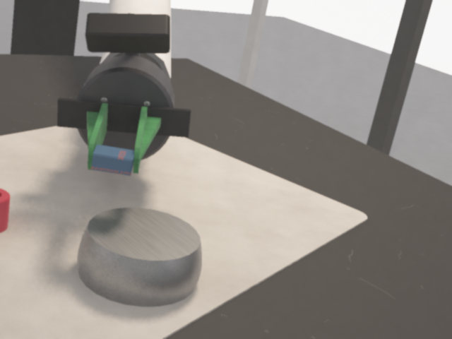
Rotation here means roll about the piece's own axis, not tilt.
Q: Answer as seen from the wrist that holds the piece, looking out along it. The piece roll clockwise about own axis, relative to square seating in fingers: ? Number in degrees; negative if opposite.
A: -4.2
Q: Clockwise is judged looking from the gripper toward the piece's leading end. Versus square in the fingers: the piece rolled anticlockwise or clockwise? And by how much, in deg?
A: anticlockwise, 4.2°
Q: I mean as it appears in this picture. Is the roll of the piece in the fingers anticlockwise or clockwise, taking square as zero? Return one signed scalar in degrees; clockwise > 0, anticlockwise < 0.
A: 4.2
